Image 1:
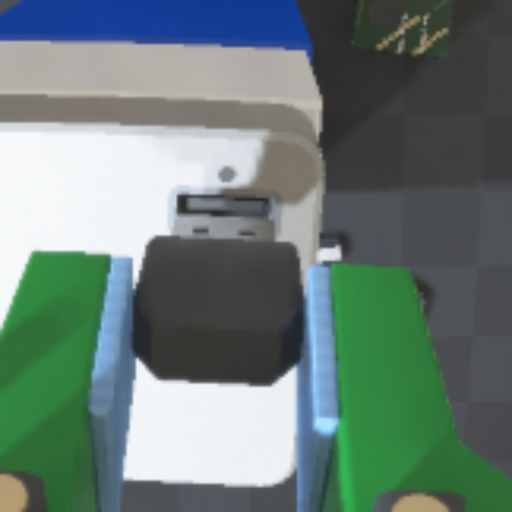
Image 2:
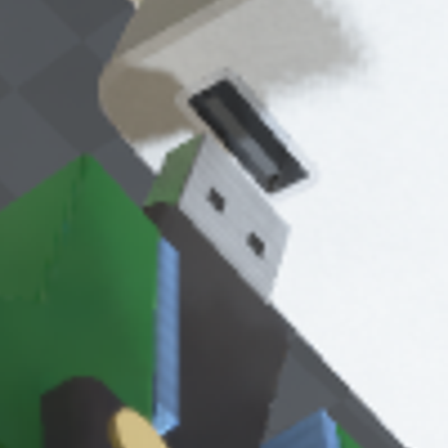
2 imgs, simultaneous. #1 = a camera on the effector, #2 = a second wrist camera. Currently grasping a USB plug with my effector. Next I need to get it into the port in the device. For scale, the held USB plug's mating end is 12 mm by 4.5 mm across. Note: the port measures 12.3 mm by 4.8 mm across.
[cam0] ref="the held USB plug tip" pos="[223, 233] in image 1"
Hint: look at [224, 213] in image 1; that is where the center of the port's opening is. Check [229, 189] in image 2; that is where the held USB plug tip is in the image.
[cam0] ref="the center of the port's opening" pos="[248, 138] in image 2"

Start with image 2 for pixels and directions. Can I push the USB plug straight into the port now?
Yes. It's lined up and straight, so slide it straight in.
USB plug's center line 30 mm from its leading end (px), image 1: [216, 341]
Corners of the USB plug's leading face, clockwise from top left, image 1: [174, 213], [275, 218], [272, 253], [173, 248]
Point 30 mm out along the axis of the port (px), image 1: [220, 310]
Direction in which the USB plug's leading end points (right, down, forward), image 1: [0.05, -0.47, 0.88]
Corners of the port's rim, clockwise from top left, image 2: [184, 99], [227, 76], [311, 176], [268, 196]
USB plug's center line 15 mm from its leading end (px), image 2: [187, 308]
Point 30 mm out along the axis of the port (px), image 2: [162, 374]
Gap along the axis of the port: 7.5 mm
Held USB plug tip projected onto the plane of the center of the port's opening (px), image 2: [248, 138]
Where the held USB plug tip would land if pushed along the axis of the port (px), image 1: [224, 213]
